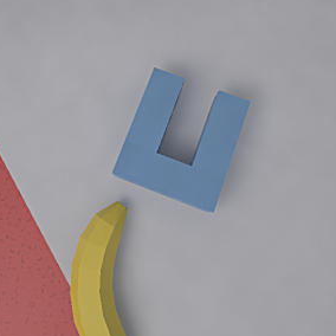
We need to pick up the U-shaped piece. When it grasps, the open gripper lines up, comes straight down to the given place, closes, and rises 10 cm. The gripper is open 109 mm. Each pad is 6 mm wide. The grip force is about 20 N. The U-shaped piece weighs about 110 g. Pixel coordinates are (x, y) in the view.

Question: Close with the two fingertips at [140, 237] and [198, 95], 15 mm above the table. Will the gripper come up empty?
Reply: No.
